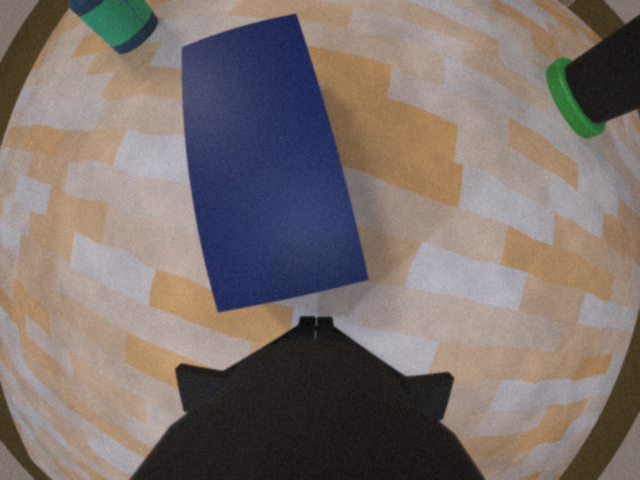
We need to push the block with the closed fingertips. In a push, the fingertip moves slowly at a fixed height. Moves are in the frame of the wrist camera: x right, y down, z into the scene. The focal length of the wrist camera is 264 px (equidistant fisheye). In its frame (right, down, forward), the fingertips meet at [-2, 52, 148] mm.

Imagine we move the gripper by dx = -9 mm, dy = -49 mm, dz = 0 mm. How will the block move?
It slides along with almost no turn.
